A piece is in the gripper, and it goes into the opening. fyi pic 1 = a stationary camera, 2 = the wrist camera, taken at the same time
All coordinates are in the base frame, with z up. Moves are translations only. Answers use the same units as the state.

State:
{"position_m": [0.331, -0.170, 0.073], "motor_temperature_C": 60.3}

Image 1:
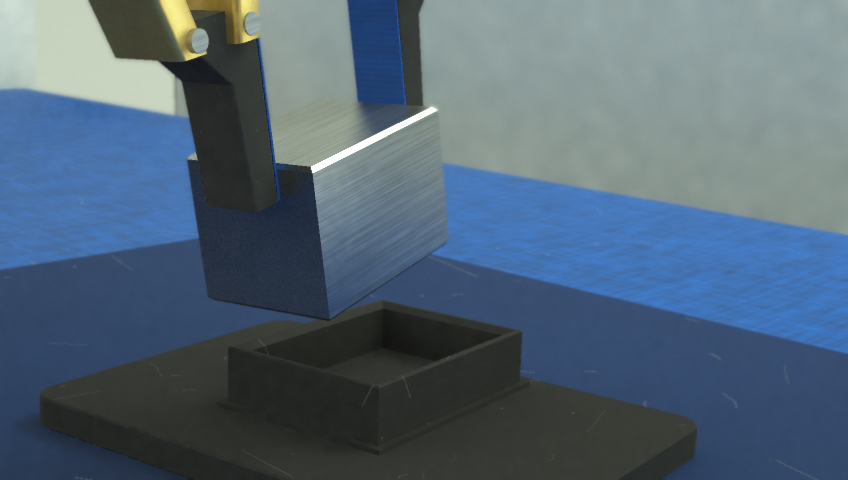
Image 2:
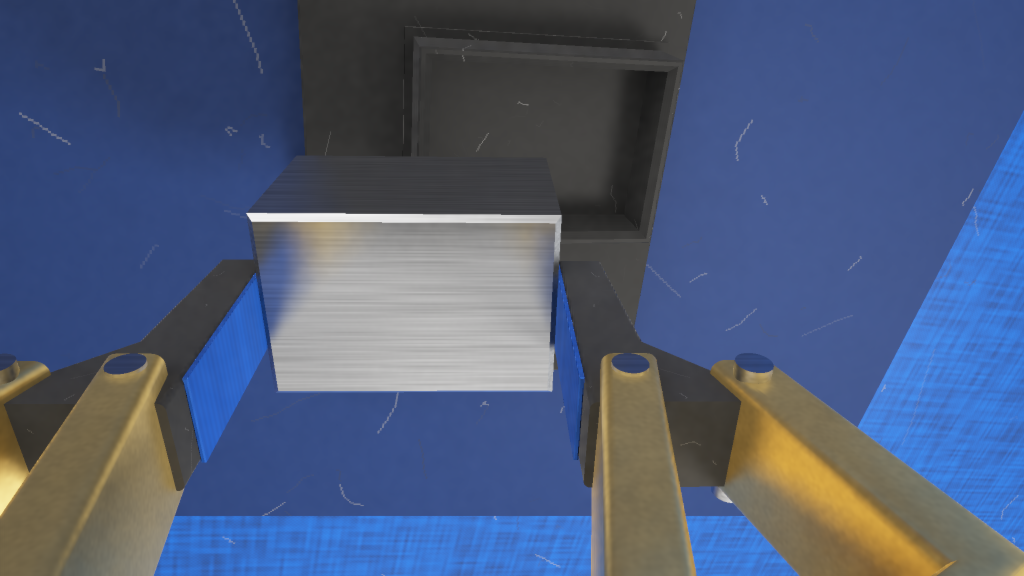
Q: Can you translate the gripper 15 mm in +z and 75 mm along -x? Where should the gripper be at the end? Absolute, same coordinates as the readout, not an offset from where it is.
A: [0.256, -0.170, 0.088]
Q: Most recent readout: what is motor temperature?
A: 60.3 C
